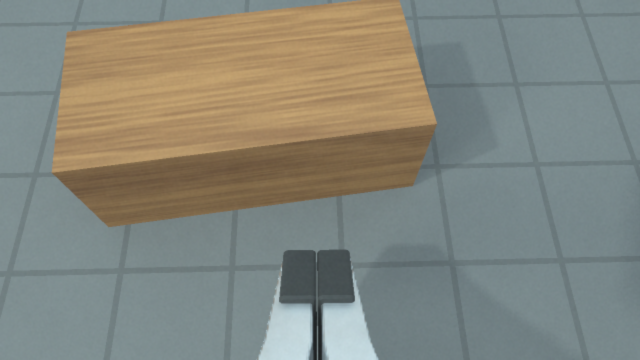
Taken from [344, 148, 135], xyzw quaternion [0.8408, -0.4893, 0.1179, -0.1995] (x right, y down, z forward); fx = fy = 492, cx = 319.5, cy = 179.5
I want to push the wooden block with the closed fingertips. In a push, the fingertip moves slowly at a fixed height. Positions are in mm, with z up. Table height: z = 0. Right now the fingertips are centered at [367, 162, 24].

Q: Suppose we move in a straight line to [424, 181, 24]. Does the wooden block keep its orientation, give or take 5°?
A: No
